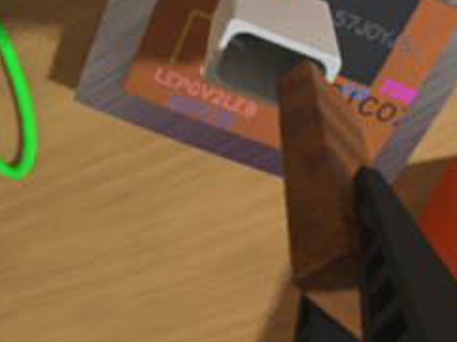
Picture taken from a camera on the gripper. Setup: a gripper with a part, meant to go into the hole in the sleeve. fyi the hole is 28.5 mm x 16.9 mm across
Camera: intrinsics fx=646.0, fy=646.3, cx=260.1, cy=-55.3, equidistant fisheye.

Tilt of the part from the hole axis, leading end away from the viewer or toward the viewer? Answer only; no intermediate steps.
away

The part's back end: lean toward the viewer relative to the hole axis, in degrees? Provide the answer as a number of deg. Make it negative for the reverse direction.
5

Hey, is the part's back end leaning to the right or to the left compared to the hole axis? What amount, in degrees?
right, 1°
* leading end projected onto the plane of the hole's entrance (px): (315, 90)

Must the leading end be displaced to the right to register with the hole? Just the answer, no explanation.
no

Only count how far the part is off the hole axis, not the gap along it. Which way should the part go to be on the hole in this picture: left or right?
left
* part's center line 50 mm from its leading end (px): (339, 212)
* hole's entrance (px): (271, 71)
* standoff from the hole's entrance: 5 mm
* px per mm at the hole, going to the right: 3.7
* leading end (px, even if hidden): (316, 99)
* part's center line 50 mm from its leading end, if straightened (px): (334, 228)
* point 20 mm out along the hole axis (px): (272, 112)

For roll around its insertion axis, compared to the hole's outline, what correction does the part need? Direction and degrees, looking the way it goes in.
Counterclockwise 27°

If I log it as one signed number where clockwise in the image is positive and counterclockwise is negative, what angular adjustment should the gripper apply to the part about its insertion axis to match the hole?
-27°

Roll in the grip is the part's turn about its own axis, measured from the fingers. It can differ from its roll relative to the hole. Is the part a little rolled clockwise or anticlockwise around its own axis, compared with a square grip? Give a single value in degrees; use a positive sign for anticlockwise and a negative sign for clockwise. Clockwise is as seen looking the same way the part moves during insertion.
-27
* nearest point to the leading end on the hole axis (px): (272, 80)

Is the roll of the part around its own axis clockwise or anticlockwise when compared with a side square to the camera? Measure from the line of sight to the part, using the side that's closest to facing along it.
anticlockwise
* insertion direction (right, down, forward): [0.00, -0.32, 0.95]

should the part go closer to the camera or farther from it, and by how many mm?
closer to the camera, 7 mm

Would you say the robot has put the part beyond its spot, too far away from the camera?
Yes
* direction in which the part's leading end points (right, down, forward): [-0.01, -0.24, 0.97]
